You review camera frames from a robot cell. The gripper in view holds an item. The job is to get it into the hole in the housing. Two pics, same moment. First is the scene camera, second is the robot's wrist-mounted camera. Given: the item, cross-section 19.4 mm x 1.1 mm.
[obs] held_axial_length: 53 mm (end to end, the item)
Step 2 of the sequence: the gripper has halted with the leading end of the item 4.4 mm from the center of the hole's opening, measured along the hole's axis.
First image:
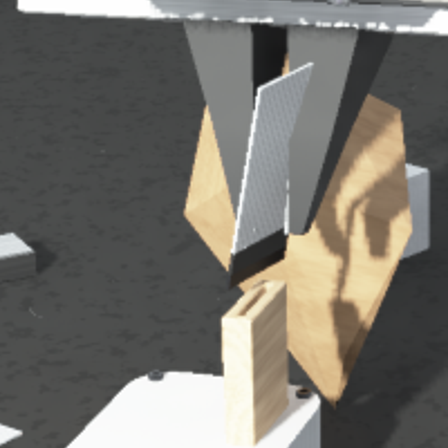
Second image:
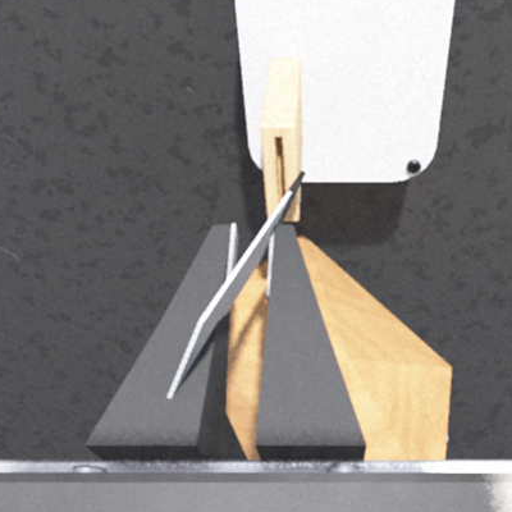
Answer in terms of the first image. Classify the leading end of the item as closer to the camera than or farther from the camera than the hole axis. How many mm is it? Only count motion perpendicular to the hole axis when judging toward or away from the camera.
5.1 mm farther

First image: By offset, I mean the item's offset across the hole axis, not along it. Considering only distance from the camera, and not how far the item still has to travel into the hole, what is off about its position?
It is too far from the camera

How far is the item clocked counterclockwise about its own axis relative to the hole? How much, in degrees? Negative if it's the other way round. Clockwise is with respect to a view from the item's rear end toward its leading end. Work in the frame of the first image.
-22

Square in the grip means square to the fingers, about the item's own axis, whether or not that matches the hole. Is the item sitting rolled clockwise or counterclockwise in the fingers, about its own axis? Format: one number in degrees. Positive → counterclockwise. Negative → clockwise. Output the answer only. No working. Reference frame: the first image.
-24

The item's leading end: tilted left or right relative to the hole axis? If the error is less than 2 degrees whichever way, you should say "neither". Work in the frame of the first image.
Left

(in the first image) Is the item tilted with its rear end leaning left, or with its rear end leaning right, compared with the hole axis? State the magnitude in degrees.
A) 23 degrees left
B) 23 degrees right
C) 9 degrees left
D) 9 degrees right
D

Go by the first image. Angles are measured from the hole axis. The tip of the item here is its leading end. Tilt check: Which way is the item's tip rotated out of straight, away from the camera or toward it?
The tip is rotated 15° away from the camera.
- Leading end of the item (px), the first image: [255, 273]
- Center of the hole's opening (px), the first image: [254, 299]
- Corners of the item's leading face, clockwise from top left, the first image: [225, 287], [281, 257], [284, 259], [228, 289]
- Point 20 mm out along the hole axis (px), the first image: [252, 216]
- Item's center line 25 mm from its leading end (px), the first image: [270, 183]
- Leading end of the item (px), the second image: [287, 207]
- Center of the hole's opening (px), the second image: [280, 176]
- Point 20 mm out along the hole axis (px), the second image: [274, 237]
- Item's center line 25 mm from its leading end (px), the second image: [247, 267]
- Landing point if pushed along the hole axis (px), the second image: [288, 195]
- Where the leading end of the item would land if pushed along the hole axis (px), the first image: [255, 291]

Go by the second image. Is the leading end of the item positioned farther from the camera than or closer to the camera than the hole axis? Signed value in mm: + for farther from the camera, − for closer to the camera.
4.7
